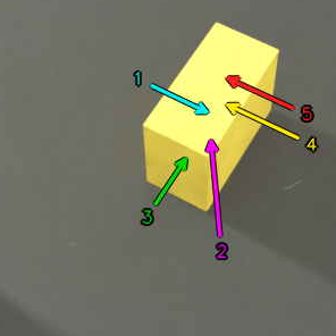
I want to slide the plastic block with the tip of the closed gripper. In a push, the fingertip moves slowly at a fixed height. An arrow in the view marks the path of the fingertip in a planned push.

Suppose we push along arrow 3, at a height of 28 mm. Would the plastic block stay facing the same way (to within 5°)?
Yes

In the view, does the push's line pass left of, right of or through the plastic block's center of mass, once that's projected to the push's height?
Through it

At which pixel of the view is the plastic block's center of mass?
(211, 116)

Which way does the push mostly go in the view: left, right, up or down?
up

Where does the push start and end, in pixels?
From (155, 204) to (185, 159)
